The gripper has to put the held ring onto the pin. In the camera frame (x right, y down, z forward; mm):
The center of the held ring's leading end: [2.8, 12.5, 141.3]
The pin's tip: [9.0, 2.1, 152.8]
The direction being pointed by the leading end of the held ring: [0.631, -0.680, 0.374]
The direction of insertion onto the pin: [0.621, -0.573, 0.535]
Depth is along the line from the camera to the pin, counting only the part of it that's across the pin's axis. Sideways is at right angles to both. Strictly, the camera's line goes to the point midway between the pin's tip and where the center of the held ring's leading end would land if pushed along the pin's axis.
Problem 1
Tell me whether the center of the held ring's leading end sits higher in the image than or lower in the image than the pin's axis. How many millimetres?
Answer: 4 mm lower

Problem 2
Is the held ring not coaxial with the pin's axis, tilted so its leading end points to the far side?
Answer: no

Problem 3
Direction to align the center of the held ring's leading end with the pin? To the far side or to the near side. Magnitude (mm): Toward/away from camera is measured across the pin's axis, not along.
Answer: 3 mm to the far side

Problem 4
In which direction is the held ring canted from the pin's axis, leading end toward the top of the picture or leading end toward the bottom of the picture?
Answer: up
